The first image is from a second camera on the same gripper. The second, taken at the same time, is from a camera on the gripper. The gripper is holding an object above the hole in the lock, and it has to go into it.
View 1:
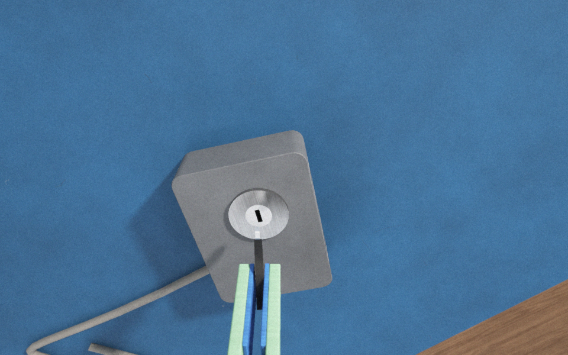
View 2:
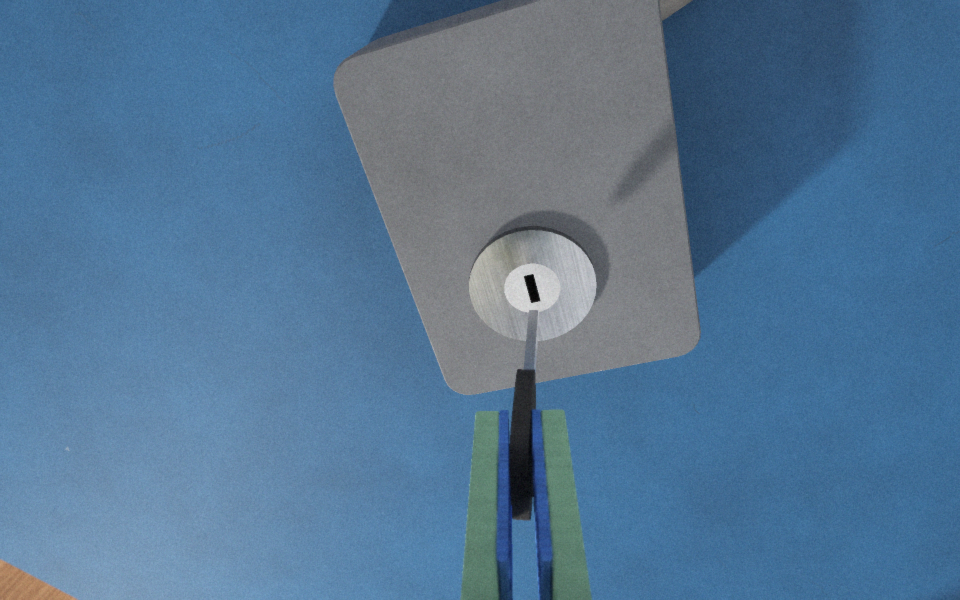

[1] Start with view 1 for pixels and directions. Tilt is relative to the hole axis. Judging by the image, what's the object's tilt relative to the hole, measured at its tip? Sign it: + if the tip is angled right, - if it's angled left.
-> -3.3°

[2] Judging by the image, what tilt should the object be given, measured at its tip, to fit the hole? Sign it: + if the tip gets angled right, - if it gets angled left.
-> 3.3°

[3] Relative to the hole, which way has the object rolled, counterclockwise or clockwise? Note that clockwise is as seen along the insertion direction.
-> clockwise

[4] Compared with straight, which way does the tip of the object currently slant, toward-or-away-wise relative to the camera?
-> Away from the camera

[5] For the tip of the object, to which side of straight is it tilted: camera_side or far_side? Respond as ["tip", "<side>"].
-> ["tip", "far_side"]

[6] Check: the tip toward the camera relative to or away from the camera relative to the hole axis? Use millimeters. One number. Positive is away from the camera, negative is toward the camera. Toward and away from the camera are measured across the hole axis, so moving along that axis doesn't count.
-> -0.4

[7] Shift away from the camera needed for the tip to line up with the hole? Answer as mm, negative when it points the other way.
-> 0.4

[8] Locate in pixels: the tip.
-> (257, 228)

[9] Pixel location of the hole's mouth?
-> (258, 215)

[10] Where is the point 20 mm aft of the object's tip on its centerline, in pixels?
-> (258, 251)

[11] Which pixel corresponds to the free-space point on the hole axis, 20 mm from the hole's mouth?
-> (256, 242)

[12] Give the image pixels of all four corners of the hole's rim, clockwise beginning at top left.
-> (254, 210), (259, 209), (262, 221), (258, 222)

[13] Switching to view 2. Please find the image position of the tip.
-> (534, 313)

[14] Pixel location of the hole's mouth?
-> (532, 288)

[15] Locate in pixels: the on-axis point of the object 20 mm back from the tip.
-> (529, 380)

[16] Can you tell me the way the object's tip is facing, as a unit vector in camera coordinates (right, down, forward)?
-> [0.12, -0.63, 0.76]

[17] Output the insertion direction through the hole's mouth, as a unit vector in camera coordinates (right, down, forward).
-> [0.06, -0.50, 0.86]

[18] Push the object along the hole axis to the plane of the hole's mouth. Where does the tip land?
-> (533, 290)

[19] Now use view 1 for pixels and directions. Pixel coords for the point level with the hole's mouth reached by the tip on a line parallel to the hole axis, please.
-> (258, 215)
